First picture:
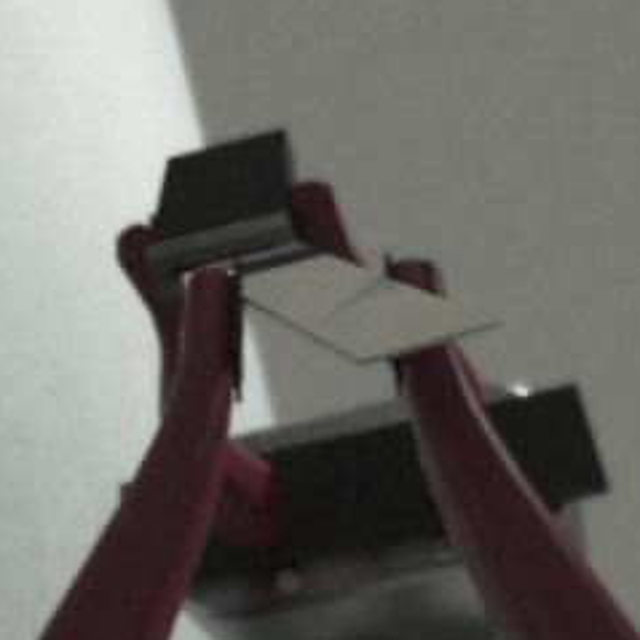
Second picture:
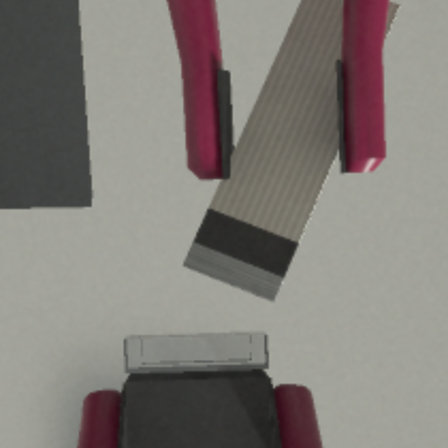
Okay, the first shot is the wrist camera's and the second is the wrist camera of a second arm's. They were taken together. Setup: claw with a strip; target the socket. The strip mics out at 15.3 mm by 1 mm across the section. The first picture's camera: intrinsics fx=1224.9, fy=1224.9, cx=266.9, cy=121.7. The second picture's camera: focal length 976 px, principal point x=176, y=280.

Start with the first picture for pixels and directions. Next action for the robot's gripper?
Swing the strip's tail end 20° left and 21° farther from the camera, pivoting on its tip. Turn it 9° counterclockwise, as seen from its tail end. Move the strip 3.6 mm left and 5.4 mm farther from the camera. Then guide it straight in.

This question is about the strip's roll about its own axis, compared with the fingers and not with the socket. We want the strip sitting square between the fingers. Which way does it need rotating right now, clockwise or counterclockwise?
It needs rotating clockwise, by 7°.

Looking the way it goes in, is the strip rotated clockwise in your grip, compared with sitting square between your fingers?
No
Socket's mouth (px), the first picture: x=221, y=264
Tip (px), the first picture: x=248, y=258
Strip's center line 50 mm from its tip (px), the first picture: x=417, y=336
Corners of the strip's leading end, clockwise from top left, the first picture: x=194, y=268, x=298, y=242, x=299, y=249, x=196, y=275
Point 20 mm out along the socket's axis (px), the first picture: x=214, y=340
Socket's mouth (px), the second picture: x=195, y=335
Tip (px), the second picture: x=227, y=283
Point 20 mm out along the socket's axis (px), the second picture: x=191, y=202
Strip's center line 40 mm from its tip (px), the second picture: x=325, y=60
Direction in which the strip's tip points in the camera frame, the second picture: [-0.40, 0.90, -0.17]
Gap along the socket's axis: 7.5 mm
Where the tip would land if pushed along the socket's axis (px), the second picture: x=229, y=332
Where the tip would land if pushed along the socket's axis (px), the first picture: x=249, y=233
